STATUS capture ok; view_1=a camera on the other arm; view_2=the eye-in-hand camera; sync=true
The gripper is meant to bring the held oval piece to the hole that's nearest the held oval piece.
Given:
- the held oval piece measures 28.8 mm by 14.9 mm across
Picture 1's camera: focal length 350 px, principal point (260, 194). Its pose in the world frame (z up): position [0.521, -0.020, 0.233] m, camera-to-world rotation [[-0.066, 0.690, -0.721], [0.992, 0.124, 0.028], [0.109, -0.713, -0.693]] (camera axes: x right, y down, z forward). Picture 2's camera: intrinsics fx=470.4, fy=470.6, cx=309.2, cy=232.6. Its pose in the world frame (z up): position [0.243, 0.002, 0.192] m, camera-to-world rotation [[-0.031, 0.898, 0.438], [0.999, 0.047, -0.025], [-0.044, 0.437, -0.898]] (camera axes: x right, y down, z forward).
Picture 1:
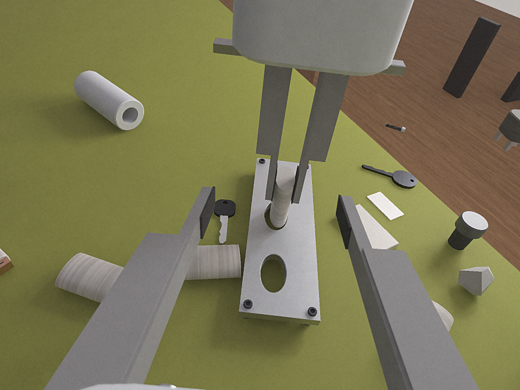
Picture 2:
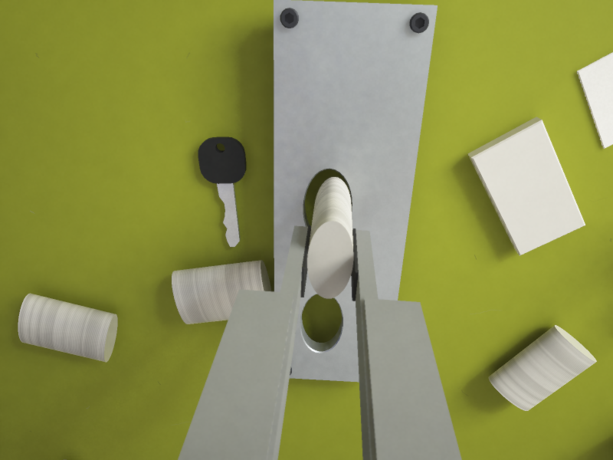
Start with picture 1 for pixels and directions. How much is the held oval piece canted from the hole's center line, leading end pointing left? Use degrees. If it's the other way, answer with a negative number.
-1
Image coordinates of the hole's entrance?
(275, 214)
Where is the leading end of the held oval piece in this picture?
(278, 214)
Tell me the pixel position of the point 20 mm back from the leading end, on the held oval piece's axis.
(281, 198)
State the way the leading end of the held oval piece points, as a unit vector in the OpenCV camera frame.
[-0.09, 0.72, 0.69]
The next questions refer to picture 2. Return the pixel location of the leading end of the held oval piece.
(332, 210)
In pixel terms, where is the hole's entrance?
(327, 208)
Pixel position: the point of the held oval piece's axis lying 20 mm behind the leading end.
(331, 232)
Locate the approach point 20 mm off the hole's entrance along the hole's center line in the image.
(327, 229)
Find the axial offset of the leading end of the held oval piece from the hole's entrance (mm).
1.2
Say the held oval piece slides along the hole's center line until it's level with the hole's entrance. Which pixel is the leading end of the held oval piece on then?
(332, 209)
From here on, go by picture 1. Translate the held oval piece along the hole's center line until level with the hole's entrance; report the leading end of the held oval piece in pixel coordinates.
(278, 215)
